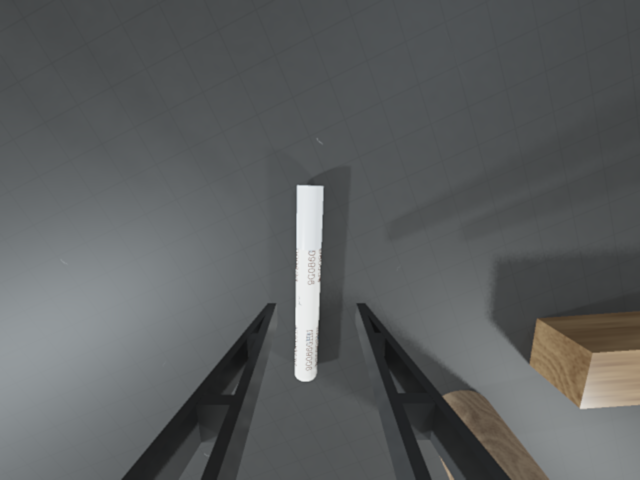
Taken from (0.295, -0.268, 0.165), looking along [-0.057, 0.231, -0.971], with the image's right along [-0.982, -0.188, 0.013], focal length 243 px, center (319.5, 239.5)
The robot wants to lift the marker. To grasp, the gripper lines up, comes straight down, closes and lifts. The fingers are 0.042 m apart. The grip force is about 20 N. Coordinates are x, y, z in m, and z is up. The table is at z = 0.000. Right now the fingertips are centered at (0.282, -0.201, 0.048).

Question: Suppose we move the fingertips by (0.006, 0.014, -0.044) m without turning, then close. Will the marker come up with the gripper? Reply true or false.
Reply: true

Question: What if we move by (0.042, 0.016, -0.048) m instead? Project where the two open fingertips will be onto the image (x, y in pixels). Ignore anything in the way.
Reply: (226, 287) and (284, 287)

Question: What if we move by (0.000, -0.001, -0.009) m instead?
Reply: (280, 302) and (353, 302)
